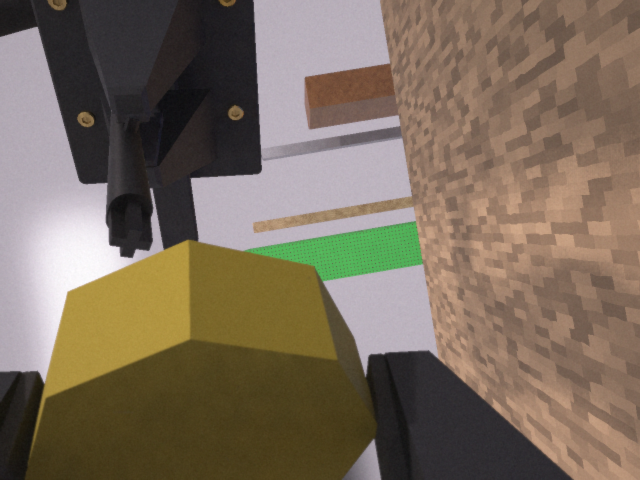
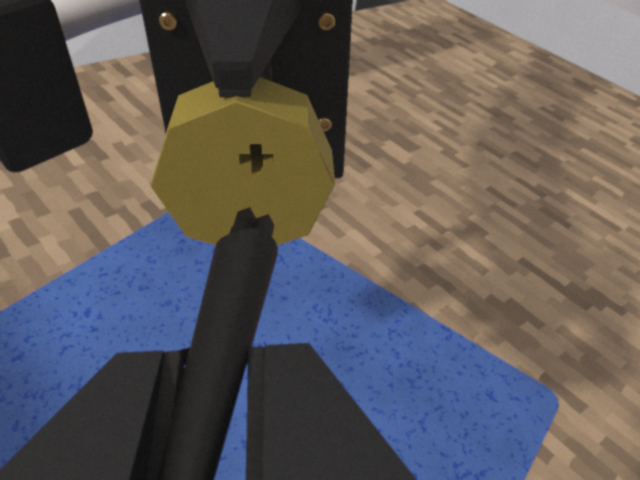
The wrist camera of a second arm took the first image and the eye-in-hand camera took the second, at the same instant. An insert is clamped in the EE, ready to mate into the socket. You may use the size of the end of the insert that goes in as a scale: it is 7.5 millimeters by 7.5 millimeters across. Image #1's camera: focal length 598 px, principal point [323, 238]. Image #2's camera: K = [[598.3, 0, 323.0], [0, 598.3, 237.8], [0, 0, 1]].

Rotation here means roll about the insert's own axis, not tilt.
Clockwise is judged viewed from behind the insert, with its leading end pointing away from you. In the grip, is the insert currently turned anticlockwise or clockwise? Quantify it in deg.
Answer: Anticlockwise, 23°

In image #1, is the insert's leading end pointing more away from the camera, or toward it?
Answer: Toward

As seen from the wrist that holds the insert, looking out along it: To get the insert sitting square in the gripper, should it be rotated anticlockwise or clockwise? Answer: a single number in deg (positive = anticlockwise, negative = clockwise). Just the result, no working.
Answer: -23
